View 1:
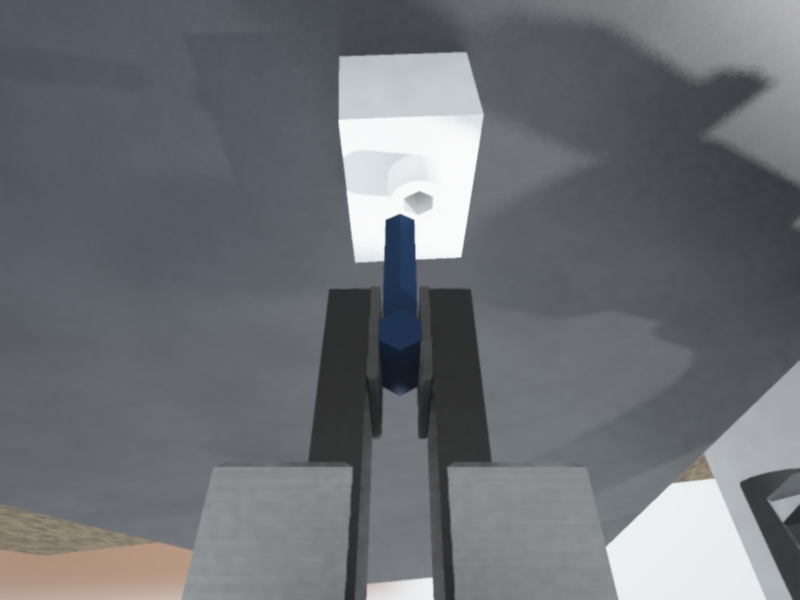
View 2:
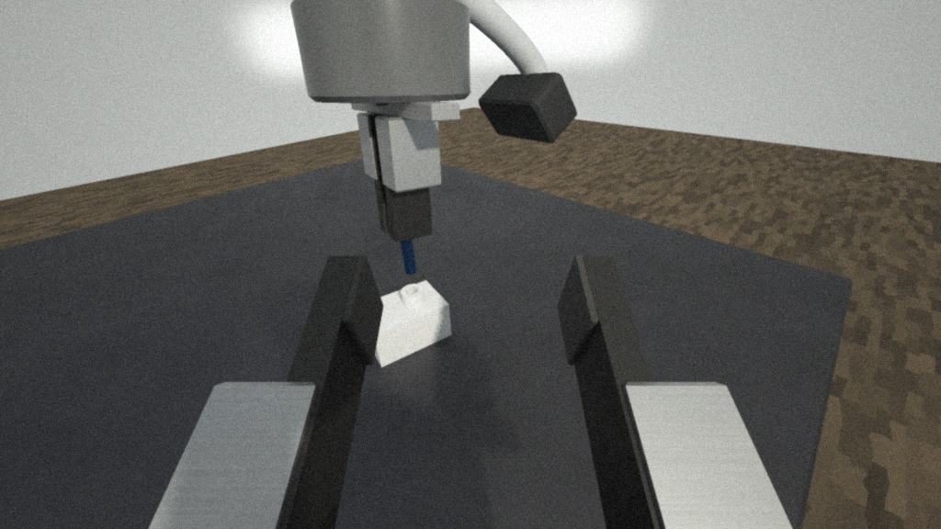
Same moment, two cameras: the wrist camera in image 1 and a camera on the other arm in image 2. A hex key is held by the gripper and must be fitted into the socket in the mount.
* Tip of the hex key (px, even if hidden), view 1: (400, 224)
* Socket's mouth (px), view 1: (418, 203)
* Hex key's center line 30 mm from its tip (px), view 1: (400, 349)
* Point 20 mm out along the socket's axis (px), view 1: (427, 274)
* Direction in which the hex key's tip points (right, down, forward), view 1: [0.00, -0.81, 0.59]
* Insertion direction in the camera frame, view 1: [-0.07, -0.82, 0.57]
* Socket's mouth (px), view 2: (412, 290)
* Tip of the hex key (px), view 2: (411, 272)
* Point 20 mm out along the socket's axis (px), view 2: (407, 261)
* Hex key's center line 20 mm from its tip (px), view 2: (406, 241)
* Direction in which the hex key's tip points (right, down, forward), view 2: [0.05, 0.88, 0.47]
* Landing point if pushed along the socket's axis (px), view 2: (413, 284)
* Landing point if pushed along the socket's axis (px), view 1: (397, 194)
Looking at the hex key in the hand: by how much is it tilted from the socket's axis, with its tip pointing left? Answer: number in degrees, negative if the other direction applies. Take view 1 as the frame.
-4
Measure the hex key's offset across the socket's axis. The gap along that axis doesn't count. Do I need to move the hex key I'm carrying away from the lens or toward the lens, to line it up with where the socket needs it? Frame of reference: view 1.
I need to move it away from the lens.
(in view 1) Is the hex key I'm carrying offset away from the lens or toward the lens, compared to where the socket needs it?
It's offset toward the lens.
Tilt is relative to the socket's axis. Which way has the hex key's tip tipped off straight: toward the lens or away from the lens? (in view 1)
Away from the lens, by 2°.
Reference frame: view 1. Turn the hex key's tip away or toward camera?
toward
